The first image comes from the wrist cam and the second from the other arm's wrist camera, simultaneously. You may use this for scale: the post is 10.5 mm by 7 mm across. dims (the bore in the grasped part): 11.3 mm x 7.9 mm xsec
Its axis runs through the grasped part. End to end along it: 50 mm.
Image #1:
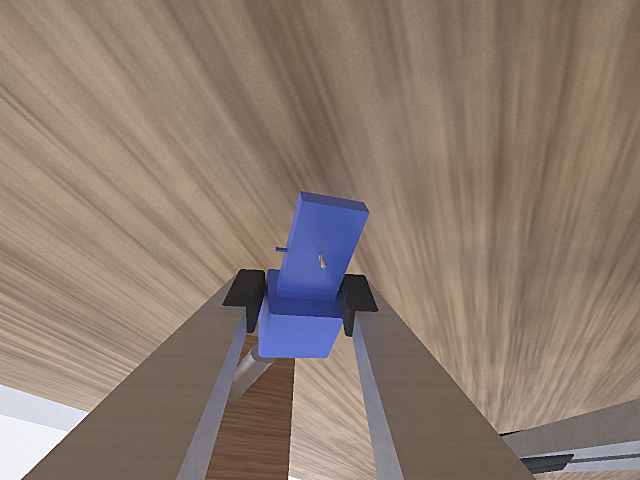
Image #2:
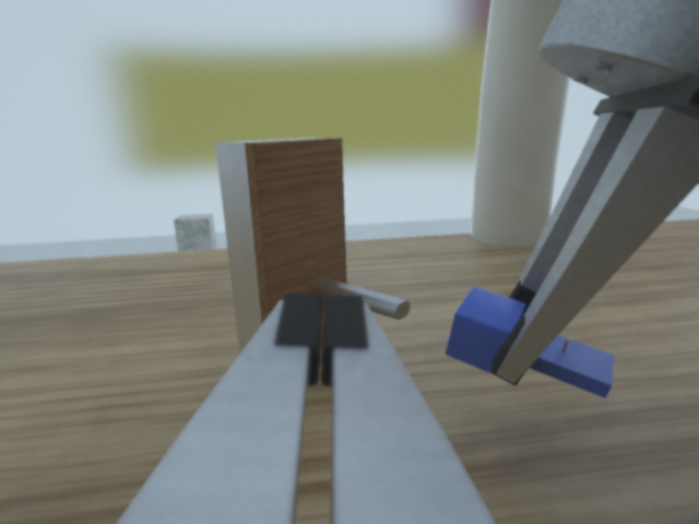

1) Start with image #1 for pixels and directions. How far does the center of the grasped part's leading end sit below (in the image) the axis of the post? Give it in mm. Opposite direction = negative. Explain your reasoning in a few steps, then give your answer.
Leading end at [292, 333], post at [263, 353]
Gap along the axis ≈ 25.6 mm
Pushed straight on, it lands at [265, 362]
Its miss has a component of 8.6 px toward the bottom of the picture
Scale that way ≈ 2.51 px/mm
Offset = 8.6 / 2.51 = 3.4 mm
Answer: 3.4
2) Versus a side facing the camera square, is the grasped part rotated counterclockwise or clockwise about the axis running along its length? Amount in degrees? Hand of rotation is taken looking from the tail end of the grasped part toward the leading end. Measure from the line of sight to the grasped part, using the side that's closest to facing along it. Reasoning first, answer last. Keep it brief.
Across its leading end, its midline runs from [258, 332] to [323, 334]
Square to the camera, that would run from [260, 323] to [323, 343]
So it's rolled about 20° counterclockwise
Answer: 20° counterclockwise
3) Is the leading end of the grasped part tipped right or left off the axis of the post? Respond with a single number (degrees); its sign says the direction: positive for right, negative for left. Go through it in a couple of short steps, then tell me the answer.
Leading end at [292, 333]
30 mm back along its center line: [314, 263]
If it were straight, that would be at [336, 284]
The difference has a component of 20.7 px left
At about 3.4 px/mm, that's 20.7 / 3.4 = 6.1 mm
Its tail end leans asin(6.1 / 30) = 12° that way, so its leading end points right
Answer: 12
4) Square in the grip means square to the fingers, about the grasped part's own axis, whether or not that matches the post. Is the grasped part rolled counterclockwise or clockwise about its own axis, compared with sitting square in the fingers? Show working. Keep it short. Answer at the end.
Across its leading end, its midline runs from [258, 332] to [323, 334]
Square in the fingers, that would run from [258, 328] to [324, 339]
So it's rolled about 9° counterclockwise
Answer: Counterclockwise
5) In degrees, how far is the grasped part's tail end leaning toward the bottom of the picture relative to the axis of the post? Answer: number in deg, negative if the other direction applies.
-11
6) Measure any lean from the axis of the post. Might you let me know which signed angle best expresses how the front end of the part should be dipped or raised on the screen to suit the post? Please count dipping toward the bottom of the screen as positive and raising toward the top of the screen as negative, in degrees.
-11°
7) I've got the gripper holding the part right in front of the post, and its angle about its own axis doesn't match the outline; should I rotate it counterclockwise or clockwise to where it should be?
Rotate it 5° clockwise.
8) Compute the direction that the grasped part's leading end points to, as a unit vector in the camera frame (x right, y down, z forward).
[-0.26, 0.80, 0.54]
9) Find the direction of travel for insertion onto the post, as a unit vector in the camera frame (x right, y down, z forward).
[-0.46, 0.62, 0.64]
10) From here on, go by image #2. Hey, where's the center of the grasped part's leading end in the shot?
[459, 319]
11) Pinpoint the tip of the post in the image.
[403, 310]
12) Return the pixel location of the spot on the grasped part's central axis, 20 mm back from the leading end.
[515, 340]
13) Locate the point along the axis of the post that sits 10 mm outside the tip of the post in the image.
[424, 316]
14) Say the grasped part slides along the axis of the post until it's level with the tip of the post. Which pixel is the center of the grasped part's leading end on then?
[401, 303]
